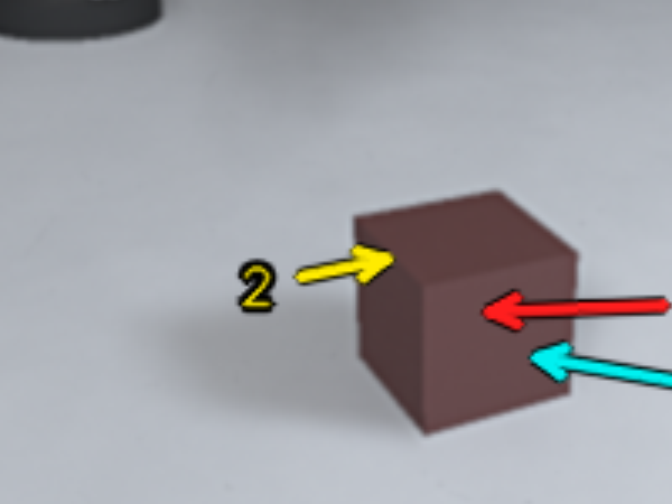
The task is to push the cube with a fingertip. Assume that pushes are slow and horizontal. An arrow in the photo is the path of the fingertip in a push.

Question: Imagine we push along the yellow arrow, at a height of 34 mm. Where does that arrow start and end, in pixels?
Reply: From [301, 276] to [386, 259]

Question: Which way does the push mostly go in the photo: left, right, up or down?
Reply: right

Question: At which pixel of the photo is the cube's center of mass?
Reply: [463, 307]

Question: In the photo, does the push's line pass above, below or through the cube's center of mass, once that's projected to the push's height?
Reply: Above it

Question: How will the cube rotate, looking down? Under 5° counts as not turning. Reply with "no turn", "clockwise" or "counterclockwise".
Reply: clockwise
